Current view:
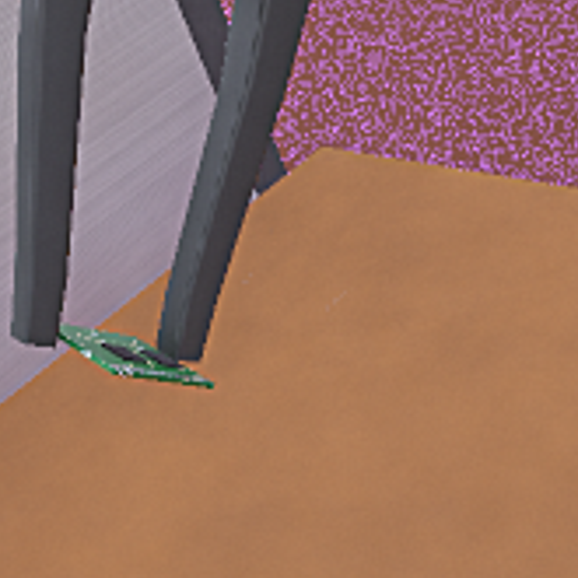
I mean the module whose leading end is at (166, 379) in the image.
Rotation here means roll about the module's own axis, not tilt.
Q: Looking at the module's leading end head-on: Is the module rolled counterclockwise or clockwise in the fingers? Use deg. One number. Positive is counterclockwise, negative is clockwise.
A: -5
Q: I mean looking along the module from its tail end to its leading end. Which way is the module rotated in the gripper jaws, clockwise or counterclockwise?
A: Counterclockwise
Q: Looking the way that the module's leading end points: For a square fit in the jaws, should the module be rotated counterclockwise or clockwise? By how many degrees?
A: 5 degrees clockwise
